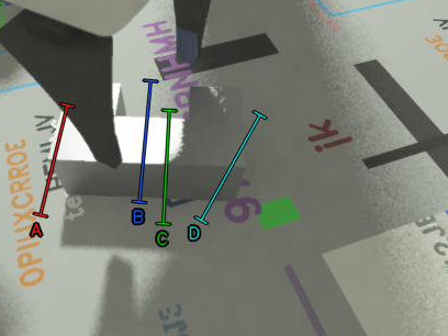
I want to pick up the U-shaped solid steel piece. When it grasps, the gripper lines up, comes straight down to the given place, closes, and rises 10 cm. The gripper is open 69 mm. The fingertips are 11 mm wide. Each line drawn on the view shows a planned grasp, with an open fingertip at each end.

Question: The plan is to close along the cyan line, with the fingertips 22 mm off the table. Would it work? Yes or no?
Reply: No
